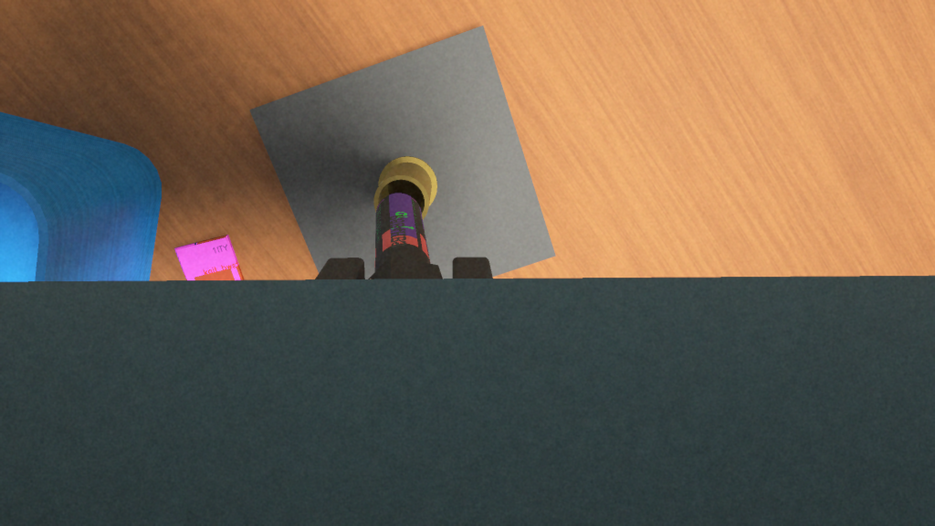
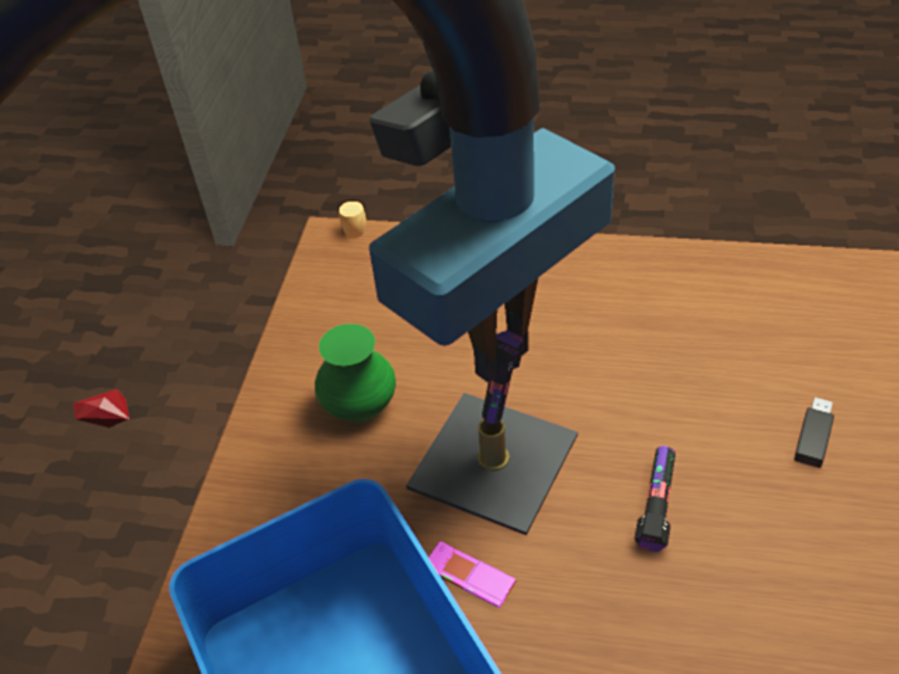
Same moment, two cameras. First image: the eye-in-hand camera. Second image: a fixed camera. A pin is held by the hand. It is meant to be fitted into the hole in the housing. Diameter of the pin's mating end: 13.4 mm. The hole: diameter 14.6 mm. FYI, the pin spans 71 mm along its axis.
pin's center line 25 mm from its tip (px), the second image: (497, 390)
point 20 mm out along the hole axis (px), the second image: (490, 407)
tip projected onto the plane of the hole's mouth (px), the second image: (492, 427)
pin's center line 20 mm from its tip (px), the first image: (400, 239)
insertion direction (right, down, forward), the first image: [-0.02, -0.27, 0.96]
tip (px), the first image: (398, 214)
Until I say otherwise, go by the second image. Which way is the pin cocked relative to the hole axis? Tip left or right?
left
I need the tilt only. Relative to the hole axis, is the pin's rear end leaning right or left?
right
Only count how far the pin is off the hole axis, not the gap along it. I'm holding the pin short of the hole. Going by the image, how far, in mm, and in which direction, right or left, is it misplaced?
0.9 mm, right
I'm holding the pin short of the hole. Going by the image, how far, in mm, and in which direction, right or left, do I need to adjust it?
0.9 mm, left
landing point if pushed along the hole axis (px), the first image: (401, 206)
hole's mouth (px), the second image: (491, 426)
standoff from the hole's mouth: 12.9 mm
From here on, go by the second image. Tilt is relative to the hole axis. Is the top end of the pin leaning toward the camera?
Yes
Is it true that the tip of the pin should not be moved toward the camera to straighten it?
No
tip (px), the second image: (492, 415)
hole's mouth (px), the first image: (401, 202)
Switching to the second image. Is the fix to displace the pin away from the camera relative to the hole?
Yes
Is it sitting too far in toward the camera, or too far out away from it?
Too far in toward the camera
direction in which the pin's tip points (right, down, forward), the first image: [-0.12, -0.39, 0.91]
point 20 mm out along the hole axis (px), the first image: (396, 215)
